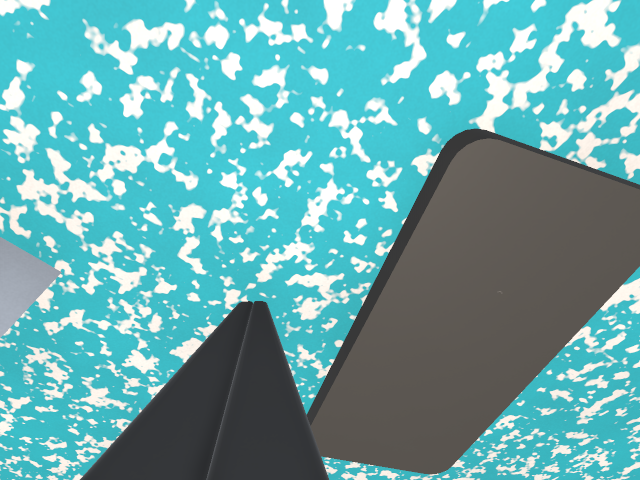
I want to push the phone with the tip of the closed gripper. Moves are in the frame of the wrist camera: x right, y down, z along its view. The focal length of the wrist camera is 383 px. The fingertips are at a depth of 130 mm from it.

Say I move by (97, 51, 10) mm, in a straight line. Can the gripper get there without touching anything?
Yes
